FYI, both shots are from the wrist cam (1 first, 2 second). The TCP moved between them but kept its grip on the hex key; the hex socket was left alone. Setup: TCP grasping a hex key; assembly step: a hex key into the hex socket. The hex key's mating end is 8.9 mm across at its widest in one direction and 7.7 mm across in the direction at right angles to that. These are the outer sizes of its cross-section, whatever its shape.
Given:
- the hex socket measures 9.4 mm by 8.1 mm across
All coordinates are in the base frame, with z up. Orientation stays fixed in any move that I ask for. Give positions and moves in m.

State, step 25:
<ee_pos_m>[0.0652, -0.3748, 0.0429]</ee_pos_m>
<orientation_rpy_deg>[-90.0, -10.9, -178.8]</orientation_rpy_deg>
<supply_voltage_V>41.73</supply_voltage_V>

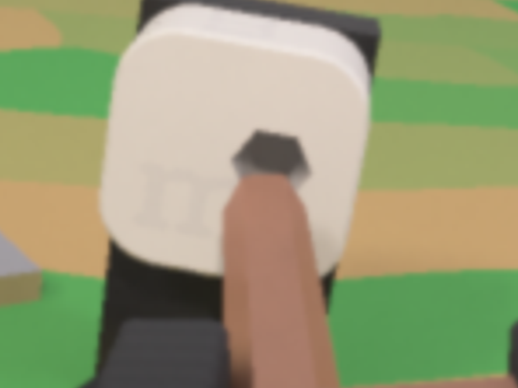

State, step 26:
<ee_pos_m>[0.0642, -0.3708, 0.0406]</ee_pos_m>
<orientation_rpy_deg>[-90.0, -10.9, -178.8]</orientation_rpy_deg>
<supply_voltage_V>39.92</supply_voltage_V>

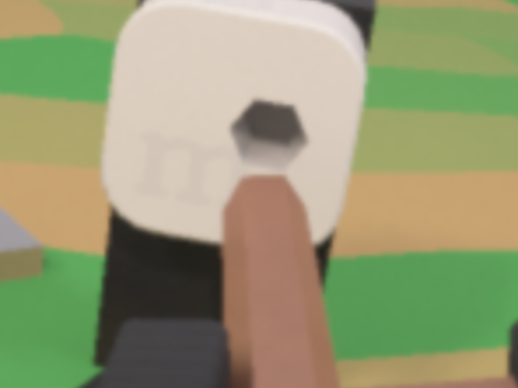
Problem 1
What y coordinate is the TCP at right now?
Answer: -0.3708 m
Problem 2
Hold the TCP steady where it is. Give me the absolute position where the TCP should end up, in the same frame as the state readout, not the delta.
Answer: [0.0642, -0.3708, 0.0406]
